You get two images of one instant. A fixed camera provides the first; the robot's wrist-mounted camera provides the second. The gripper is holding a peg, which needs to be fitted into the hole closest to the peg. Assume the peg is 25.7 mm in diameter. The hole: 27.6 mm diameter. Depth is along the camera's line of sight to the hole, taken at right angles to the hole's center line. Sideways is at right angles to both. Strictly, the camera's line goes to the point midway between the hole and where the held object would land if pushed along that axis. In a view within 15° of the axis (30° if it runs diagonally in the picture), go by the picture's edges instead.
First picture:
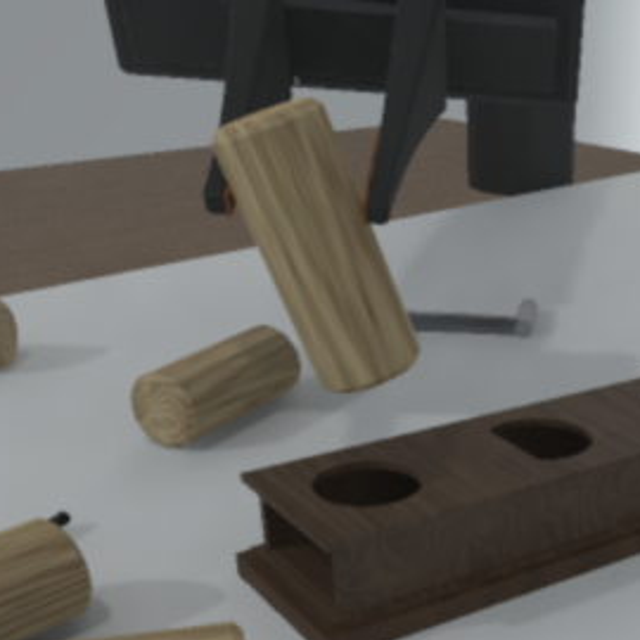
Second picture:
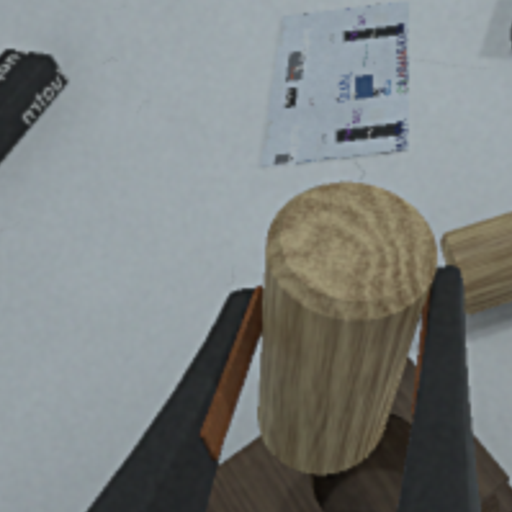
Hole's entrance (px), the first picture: [367, 483]
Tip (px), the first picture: [373, 373]
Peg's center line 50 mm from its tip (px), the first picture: [286, 168]
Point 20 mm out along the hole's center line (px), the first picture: [362, 409]
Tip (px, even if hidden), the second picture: [322, 416]
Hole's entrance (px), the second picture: [368, 466]
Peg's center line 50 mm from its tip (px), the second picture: [347, 282]
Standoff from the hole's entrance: 29 mm
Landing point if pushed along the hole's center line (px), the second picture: [354, 468]
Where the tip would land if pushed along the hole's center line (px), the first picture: [380, 483]
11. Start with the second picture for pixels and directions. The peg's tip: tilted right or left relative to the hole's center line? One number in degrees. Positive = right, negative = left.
-16.5
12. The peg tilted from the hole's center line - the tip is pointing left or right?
Left
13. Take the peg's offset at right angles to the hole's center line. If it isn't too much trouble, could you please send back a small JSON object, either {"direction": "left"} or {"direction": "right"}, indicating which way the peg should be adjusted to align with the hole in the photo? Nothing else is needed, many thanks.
{"direction": "right"}
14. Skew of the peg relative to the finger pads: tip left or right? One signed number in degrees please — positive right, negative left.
-21.2
